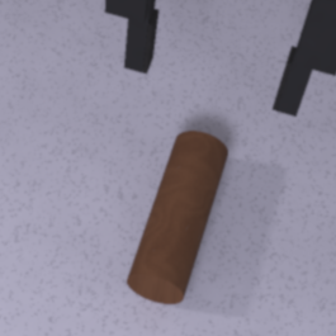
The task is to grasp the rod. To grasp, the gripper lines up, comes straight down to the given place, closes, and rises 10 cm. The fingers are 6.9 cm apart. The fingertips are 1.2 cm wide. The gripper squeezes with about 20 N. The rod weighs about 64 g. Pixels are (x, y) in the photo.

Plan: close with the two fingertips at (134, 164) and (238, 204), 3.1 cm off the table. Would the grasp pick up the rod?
No
